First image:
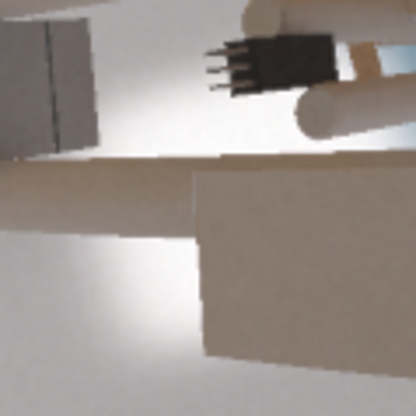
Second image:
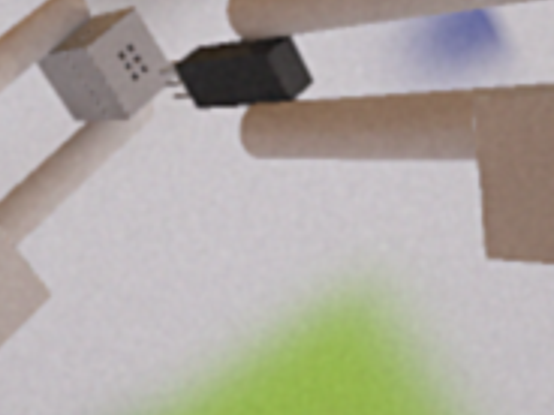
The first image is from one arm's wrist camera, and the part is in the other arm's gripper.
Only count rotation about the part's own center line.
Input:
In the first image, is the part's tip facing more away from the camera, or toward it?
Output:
Toward

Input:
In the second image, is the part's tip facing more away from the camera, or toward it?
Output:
Away

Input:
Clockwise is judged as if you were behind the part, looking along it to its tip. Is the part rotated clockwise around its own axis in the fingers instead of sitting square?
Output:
No
